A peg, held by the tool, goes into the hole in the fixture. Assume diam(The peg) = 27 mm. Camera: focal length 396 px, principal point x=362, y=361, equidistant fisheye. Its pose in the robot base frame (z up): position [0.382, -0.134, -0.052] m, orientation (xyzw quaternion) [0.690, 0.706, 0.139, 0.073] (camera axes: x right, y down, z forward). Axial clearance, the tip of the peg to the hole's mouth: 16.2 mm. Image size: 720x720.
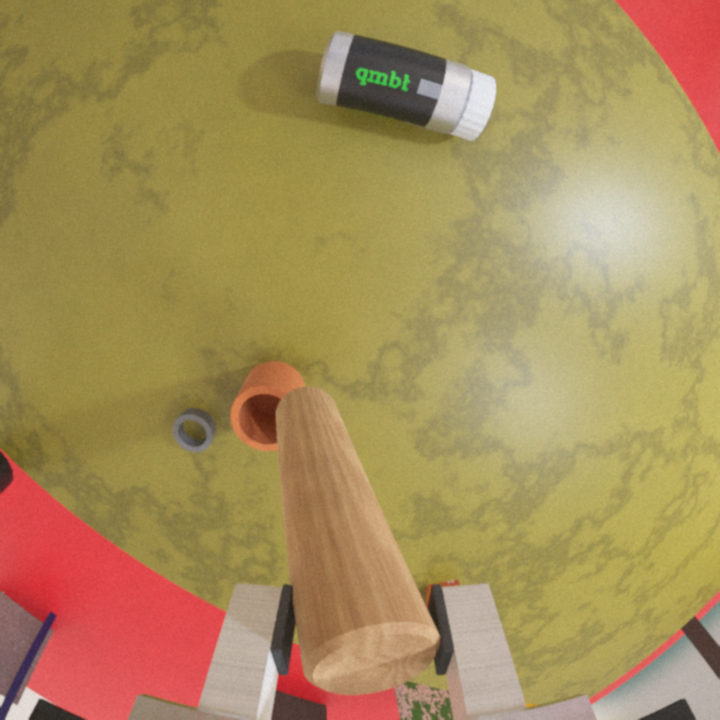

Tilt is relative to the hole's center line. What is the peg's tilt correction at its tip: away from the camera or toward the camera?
The tip needs 2° toward the camera.

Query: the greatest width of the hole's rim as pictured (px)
56

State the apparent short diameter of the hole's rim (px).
50

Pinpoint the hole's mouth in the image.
x=265, y=419

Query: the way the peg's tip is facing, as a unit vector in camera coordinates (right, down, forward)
[-0.22, -0.28, 0.93]

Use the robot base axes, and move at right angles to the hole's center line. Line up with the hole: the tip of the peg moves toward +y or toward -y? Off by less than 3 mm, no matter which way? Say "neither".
-y

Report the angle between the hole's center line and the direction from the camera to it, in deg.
27

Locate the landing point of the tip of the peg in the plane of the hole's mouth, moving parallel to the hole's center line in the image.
x=307, y=399

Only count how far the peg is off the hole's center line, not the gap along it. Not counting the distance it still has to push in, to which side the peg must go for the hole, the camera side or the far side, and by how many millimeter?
To the far side, 15.4 mm.

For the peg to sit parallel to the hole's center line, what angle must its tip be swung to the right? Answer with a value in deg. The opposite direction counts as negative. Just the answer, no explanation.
7

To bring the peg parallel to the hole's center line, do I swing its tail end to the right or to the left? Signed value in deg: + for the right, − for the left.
-7

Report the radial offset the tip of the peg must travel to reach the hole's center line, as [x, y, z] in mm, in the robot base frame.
[11.1, -20.9, 0.0]

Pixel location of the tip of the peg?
x=306, y=413

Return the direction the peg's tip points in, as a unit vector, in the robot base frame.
[0.01, -0.13, -0.99]

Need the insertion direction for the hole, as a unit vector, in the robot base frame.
[0.00, 0.00, -1.00]
